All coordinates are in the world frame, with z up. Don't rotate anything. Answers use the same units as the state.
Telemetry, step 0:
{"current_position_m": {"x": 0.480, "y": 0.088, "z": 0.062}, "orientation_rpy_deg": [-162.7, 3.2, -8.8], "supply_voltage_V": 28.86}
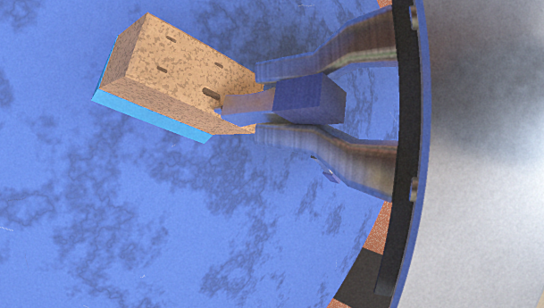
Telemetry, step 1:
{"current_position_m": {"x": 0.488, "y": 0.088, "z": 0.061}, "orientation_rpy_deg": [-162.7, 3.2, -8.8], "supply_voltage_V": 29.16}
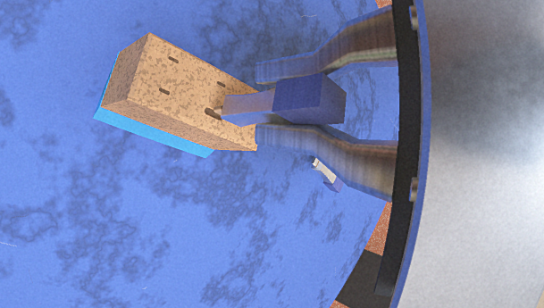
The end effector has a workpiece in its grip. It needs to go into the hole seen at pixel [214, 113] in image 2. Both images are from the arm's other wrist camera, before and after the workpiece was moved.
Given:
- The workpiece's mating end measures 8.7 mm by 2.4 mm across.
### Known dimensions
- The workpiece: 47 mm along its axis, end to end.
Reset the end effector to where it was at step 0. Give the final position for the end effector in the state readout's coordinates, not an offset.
{"x": 0.480, "y": 0.088, "z": 0.062}
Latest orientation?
[-162.7, 3.2, -8.8]
